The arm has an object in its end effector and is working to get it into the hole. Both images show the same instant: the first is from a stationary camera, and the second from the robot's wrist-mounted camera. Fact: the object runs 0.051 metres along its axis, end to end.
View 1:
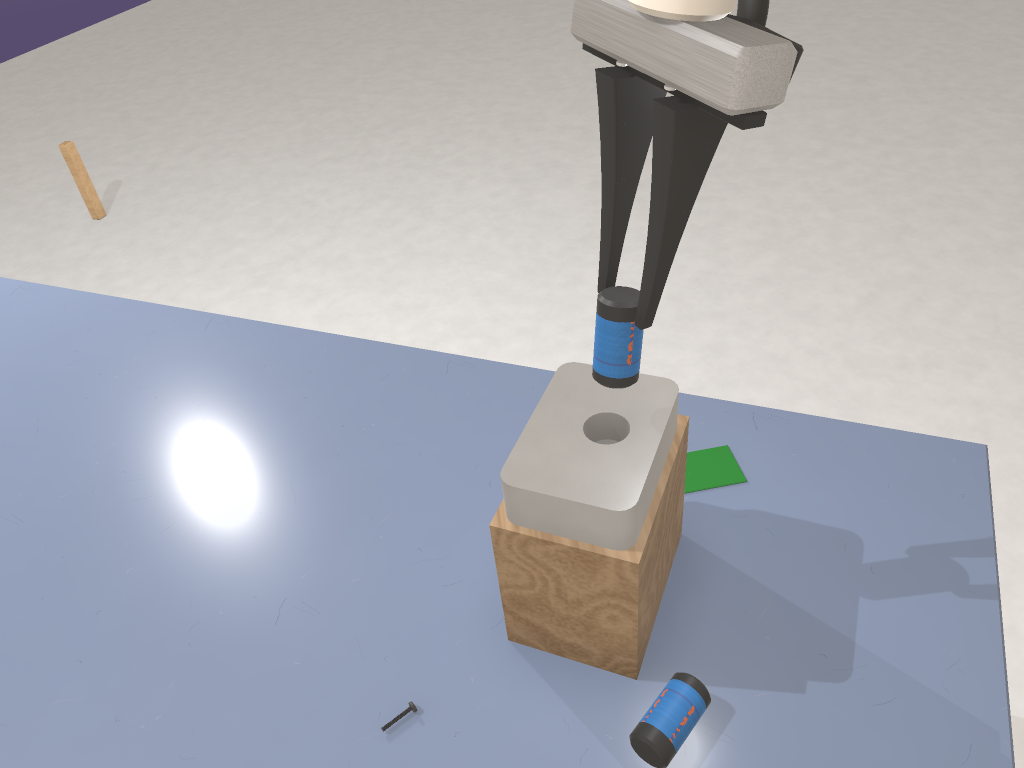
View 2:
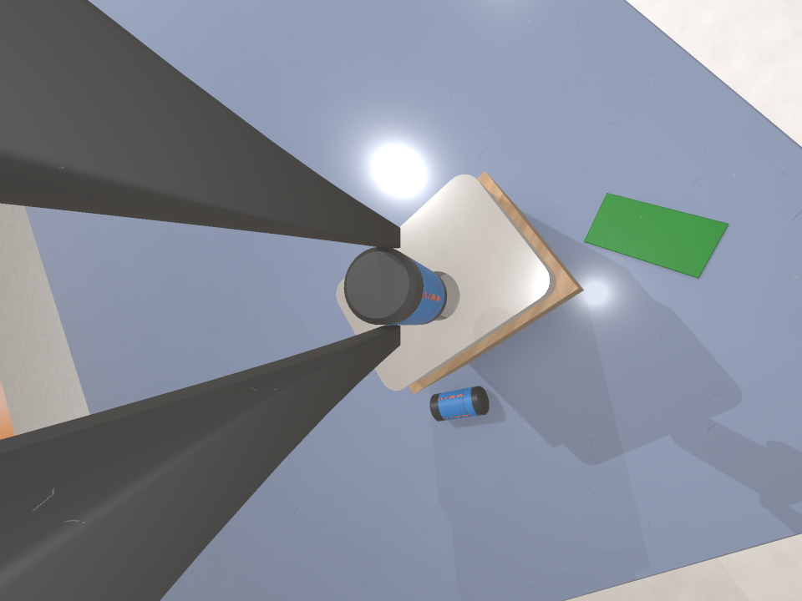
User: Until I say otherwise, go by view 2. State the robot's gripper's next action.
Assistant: Tilt the object's back end 5° toward the bottom of the picture and 10° away from the viewer, pivoting on its leading end. Move the object 6.7 mm away from the viewer. Then slide it straight in.
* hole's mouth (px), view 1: (606, 428)
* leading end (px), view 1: (615, 378)
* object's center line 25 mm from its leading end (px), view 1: (618, 339)
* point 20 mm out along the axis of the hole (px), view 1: (605, 402)
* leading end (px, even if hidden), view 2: (420, 296)
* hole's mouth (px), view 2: (436, 295)
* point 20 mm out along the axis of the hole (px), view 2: (420, 296)
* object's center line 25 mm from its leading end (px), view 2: (403, 291)
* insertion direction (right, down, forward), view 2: [0.48, -0.01, 0.88]
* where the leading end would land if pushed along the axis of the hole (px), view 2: (447, 296)
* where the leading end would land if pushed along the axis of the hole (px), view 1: (615, 423)
